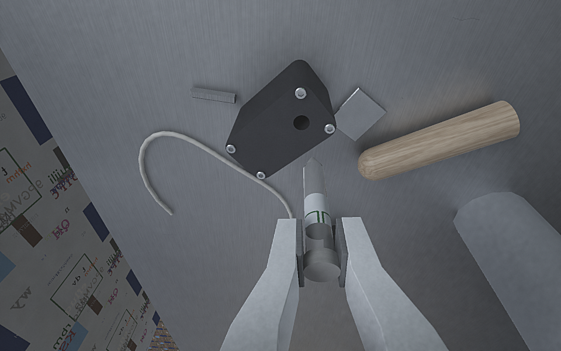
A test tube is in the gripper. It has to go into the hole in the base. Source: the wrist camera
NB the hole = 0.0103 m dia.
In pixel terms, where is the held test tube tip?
(312, 159)

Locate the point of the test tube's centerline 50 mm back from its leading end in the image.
(319, 242)

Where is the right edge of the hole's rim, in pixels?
(309, 122)

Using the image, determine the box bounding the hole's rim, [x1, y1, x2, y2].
[293, 115, 309, 130]

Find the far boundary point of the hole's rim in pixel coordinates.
(301, 130)

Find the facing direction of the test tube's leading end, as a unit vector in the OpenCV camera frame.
[0.04, -0.63, 0.78]

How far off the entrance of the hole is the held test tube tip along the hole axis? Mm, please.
41 mm

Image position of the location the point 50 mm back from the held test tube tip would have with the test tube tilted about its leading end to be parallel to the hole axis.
(319, 242)

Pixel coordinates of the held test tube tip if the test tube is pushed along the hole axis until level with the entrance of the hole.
(309, 121)
